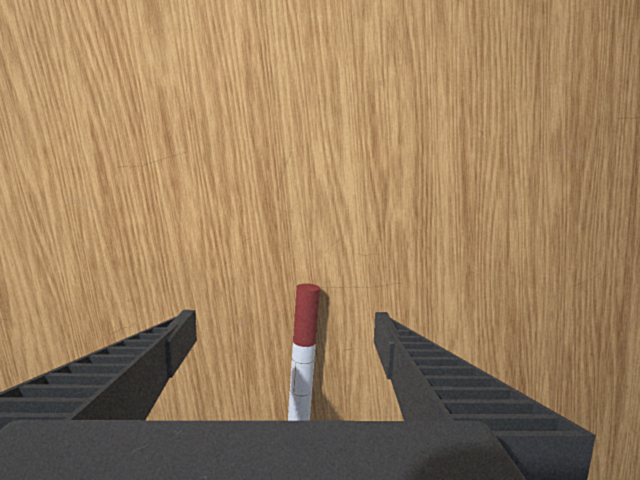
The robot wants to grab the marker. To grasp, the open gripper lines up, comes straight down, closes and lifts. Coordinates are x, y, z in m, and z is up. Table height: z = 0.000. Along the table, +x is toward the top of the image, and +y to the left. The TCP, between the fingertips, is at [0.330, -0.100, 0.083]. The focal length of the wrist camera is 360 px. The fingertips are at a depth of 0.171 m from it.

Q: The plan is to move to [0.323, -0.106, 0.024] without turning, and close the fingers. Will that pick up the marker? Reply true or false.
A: false

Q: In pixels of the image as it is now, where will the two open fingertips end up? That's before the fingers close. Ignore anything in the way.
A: [235, 296] and [367, 298]

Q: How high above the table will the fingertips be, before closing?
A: 0.024 m
